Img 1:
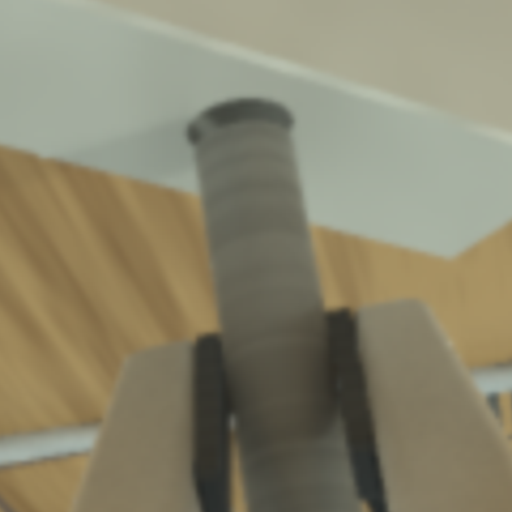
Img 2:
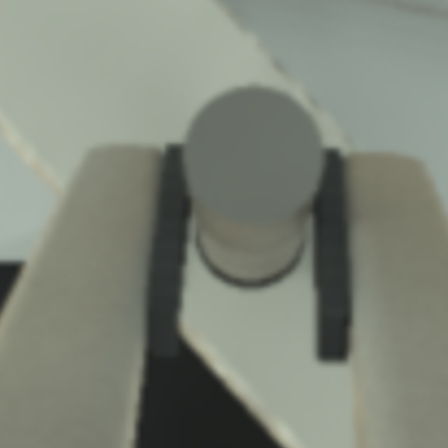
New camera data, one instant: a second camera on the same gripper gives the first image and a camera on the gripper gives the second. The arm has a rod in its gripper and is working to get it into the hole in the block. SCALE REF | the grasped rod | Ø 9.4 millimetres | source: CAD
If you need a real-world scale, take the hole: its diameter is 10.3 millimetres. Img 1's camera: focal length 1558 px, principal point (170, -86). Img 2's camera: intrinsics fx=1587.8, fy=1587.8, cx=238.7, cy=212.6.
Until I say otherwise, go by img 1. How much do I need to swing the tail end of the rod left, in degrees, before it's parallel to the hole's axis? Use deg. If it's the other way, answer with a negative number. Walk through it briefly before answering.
Tip at (243, 148)
30 mm back along its center line: (296, 465)
If it were straight, that would be at (293, 465)
The difference has a component of 3.8 px right
At about 12.23 px/mm, that's 3.8 / 12.23 = 0.3 mm
Its tail end leans asin(0.3 / 30) = 1° that way, so its tip points left
So: 1
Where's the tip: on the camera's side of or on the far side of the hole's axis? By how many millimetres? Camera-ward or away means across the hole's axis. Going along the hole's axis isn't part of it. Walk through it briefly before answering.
Tip at (243, 148), hole at (240, 127)
Gap along the axis ≈ 2.1 mm
Pushed straight in, it lands at (240, 129)
Its miss has a component of 1.1 px away from the camera
Scale that way ≈ 5.46 px/mm
Offset = 1.1 / 5.46 = 0.2 mm
So: far side, 0.2 mm
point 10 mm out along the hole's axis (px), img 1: (254, 222)
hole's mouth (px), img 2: (250, 233)
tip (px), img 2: (251, 228)
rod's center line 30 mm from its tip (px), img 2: (252, 172)
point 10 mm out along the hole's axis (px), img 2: (252, 218)
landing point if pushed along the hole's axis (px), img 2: (250, 231)
